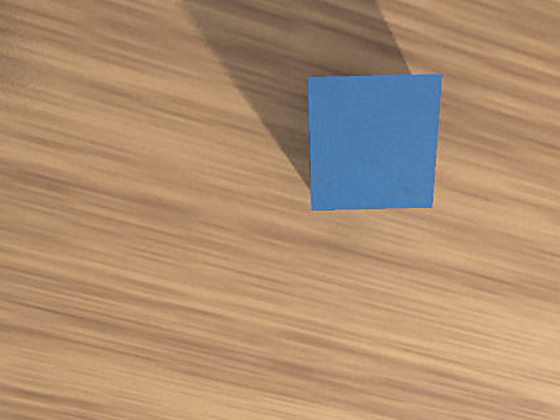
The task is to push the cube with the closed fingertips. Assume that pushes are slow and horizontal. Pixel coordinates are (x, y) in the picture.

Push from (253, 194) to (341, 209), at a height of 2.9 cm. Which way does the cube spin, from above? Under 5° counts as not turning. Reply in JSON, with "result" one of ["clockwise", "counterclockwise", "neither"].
{"result": "counterclockwise"}
